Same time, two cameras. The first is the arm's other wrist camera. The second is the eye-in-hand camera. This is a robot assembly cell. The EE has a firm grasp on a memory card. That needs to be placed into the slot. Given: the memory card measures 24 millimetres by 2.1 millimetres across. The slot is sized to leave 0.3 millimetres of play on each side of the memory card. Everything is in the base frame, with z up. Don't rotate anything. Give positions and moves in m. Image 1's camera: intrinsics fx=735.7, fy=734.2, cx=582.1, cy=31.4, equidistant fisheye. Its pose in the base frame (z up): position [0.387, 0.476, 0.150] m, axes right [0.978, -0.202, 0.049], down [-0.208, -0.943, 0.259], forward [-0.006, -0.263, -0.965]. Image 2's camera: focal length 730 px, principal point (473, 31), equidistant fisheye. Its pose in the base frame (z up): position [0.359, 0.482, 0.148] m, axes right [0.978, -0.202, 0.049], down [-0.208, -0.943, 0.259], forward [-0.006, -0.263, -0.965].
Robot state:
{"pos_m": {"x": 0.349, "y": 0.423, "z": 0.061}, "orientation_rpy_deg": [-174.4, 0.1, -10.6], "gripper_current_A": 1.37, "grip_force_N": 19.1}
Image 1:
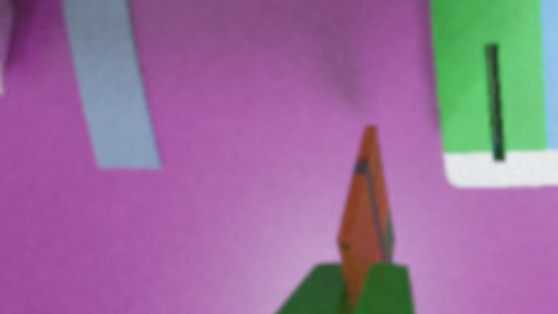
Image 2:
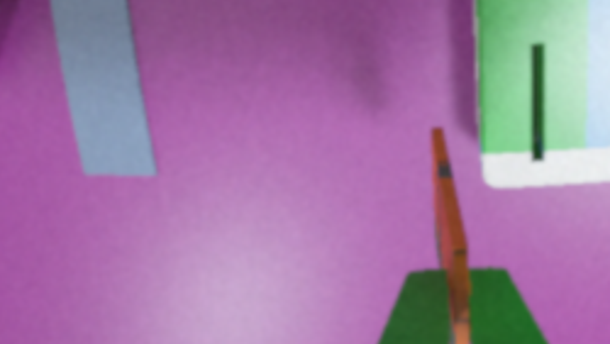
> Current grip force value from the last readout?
19.1 N

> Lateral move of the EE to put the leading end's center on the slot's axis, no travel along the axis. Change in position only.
{"x": 0.021, "y": 0.004, "z": 0.000}
